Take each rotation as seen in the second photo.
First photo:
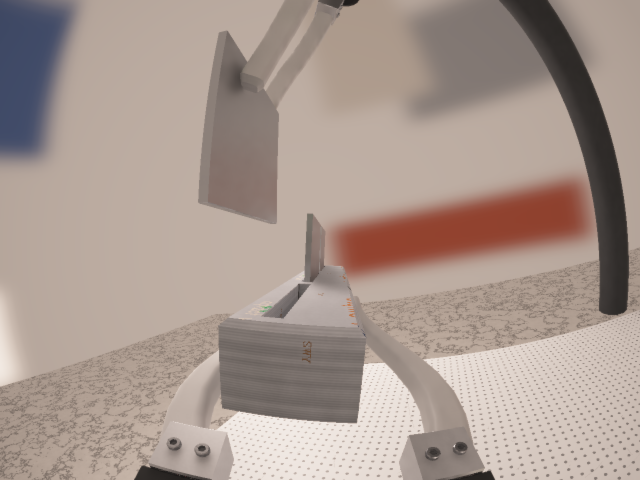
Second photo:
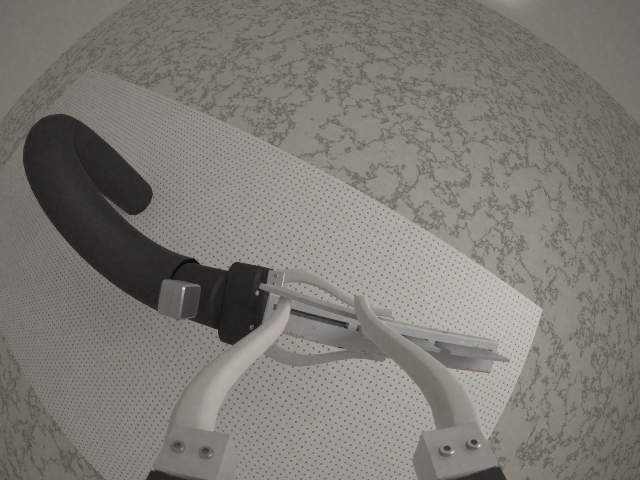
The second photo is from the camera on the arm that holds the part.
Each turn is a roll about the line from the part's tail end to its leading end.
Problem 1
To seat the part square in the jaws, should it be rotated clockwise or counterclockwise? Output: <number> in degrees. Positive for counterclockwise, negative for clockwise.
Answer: 18

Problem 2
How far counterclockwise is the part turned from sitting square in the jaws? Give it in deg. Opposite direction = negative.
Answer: -18
